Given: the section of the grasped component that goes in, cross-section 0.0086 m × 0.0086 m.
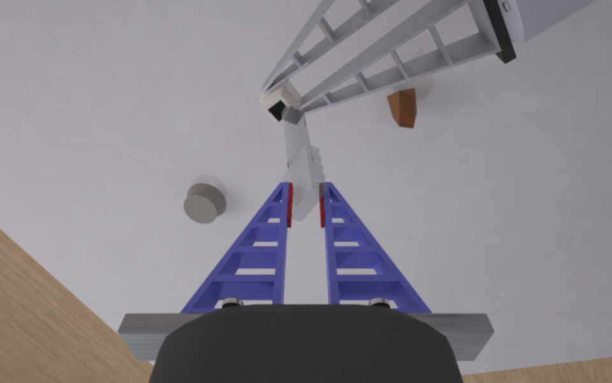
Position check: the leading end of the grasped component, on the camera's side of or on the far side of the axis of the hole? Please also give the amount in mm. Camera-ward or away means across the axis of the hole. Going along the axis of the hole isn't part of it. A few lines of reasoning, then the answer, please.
Leading end at [292, 109], hole at [279, 111]
Gap along the axis ≈ 6.2 mm
Pushed straight in, it lands at [292, 103]
Its miss has a component of 7.9 px towards the camera
Scale that way ≈ 1.64 px/mm
Offset = 7.9 / 1.64 = 4.8 mm
Answer: 4.8 mm to the camera's side

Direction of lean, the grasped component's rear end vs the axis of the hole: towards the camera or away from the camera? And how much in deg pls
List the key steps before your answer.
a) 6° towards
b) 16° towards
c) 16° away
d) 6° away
If it were straight, the grasped component would be seen about 28° from end-on
It's seen about 34° from end-on
Its rear end leans 34 - 28 = 6° away from the camera, so its leading end points towards the camera
Answer: d

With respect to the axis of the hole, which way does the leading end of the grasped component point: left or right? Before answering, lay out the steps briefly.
Leading end at [292, 109]
50 mm back along its center line: [302, 174]
If it were straight, that would be at [292, 166]
The difference has a component of 10.2 px right
At about 2.3 px/mm, that's 10.2 / 2.3 = 4.4 mm
Its rear end leans asin(4.4 / 50) = 5° that way, so its leading end points left
Answer: left

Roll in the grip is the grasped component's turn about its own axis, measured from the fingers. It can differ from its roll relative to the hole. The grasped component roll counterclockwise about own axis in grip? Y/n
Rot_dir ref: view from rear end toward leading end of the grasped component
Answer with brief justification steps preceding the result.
Across its leading end, its midline runs from [285, 106] to [298, 111]
Square in the fingers, that would run from [284, 109] to [299, 108]
So it's rolled about 29° clockwise
Answer: no

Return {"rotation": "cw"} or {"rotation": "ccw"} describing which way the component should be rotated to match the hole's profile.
{"rotation": "cw"}

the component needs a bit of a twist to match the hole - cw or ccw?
cw

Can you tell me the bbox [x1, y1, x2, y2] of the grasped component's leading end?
[282, 100, 302, 117]

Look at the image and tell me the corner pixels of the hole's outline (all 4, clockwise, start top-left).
[267, 109], [280, 99], [292, 112], [278, 121]

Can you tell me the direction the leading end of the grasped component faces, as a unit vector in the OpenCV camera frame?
[-0.11, -0.74, 0.67]
